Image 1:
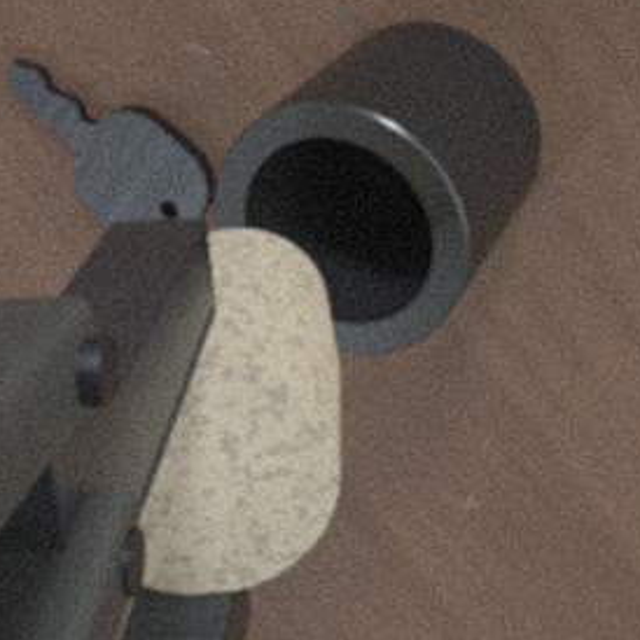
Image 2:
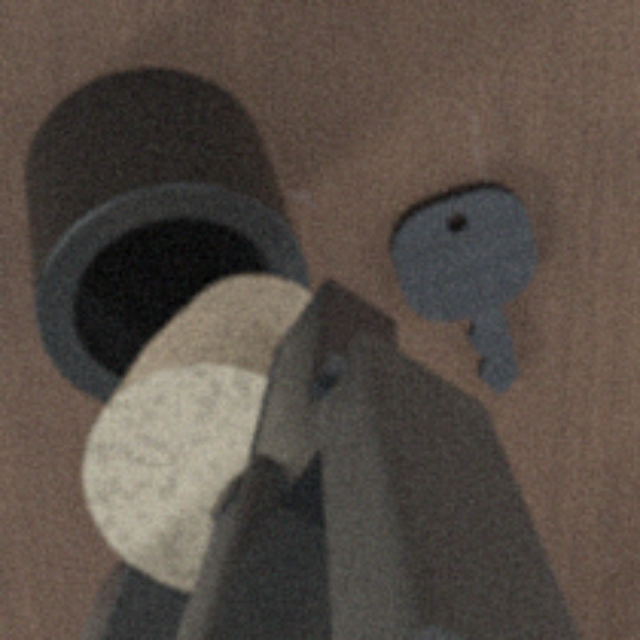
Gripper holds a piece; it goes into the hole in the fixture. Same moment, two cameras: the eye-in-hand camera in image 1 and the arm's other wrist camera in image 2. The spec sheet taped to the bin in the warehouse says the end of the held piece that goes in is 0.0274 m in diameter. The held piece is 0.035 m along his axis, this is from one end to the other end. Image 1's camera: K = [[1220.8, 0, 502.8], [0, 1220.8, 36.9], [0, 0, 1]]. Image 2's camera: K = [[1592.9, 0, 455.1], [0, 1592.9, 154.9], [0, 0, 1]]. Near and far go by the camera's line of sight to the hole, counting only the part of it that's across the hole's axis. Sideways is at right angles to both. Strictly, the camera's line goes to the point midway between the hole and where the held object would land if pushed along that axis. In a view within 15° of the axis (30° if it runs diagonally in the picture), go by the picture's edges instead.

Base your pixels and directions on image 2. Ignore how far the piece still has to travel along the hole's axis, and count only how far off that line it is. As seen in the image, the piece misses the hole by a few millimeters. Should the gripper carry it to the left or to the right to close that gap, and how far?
To the left, 9 mm
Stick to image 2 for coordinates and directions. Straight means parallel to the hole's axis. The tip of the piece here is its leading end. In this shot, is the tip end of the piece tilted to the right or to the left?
It's tilted to the right.
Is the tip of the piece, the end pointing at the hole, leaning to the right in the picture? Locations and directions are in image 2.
Yes
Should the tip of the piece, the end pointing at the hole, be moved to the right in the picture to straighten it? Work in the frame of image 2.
No
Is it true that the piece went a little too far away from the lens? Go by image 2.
Yes
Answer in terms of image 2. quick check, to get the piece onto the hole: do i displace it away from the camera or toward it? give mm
toward the camera, 2 mm
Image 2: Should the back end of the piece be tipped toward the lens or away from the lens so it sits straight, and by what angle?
Away from the lens, 14.5°
